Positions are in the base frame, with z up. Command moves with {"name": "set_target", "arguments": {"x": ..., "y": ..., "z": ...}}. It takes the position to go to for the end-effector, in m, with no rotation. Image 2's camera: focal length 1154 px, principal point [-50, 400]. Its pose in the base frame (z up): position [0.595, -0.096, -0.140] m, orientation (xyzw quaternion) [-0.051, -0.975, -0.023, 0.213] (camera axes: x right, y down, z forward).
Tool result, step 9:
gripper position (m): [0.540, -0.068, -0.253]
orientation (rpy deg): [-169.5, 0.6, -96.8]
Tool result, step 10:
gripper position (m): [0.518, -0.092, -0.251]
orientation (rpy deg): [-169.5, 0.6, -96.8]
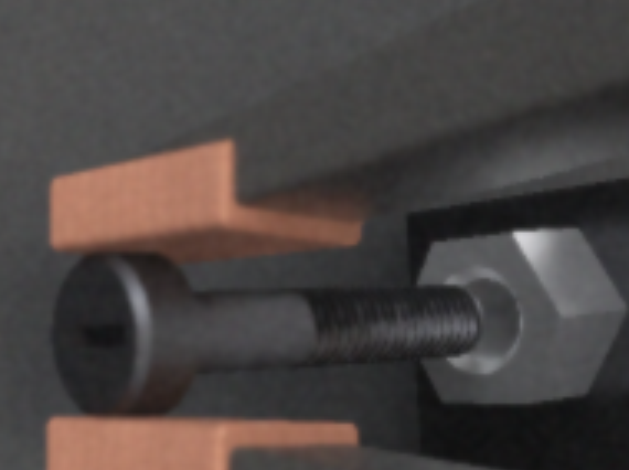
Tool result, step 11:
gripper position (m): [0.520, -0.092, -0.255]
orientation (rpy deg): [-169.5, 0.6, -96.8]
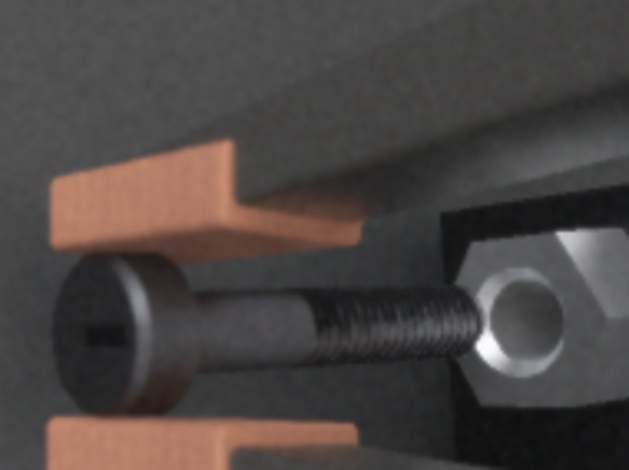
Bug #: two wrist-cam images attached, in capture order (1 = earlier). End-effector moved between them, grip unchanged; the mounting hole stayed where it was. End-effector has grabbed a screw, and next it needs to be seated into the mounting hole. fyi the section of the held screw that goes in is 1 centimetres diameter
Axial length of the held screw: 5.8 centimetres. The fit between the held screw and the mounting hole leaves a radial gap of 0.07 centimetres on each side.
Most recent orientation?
[-169.5, 0.6, -96.8]
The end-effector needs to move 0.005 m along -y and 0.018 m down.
{"name": "set_target", "arguments": {"x": 0.520, "y": -0.097, "z": -0.273}}
